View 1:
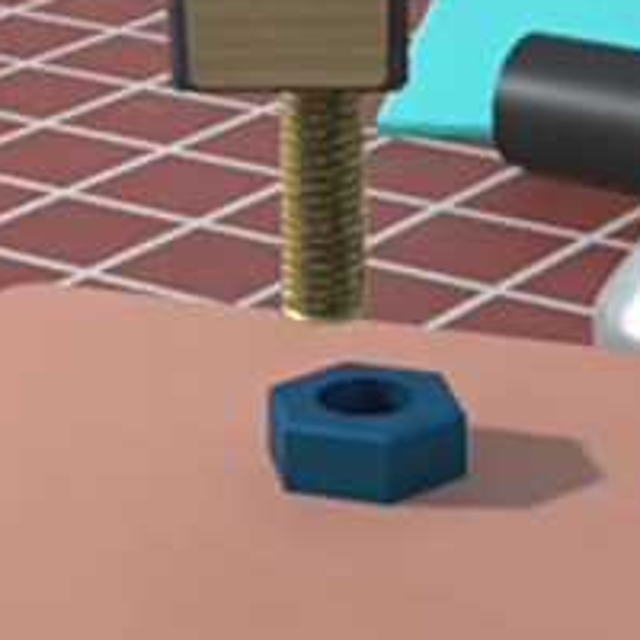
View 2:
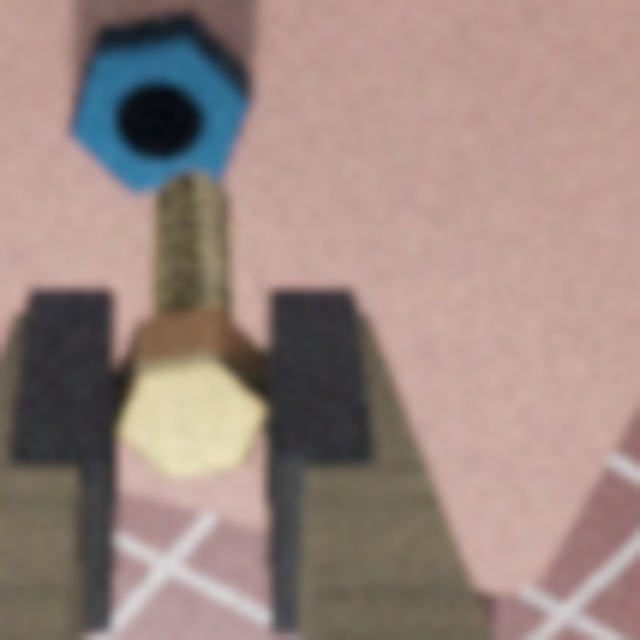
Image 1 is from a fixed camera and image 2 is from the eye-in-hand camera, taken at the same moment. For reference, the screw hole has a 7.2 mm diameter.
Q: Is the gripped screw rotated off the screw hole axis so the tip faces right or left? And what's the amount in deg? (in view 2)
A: Left, 2.5°
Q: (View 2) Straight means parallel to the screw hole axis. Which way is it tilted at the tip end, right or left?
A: left
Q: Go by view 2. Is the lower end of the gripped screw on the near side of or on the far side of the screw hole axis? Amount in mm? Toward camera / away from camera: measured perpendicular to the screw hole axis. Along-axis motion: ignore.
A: Far side, 2 mm
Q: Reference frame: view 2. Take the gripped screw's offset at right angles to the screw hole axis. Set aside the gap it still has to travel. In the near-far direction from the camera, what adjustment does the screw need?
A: Move it nearer the camera.
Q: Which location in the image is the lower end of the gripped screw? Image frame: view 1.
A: [325, 309]
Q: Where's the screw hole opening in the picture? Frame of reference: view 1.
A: [365, 396]
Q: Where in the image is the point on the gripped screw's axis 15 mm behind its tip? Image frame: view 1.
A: [322, 102]
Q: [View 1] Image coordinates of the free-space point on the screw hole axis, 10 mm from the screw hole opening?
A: [364, 261]
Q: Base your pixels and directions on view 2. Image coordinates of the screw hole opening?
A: [159, 121]
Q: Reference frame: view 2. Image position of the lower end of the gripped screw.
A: [191, 203]
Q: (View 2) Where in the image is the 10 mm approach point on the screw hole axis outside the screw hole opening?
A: [151, 189]
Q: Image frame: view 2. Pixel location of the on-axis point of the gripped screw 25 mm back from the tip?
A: [191, 405]
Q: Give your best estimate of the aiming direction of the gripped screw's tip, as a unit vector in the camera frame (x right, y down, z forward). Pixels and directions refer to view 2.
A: [0.00, -0.56, 0.83]
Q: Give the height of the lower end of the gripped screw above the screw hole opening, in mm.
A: 8 mm
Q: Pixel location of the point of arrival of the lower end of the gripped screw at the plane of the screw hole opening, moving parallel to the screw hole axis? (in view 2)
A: [195, 151]
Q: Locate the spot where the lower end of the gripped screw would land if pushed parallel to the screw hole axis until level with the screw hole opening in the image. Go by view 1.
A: [327, 412]
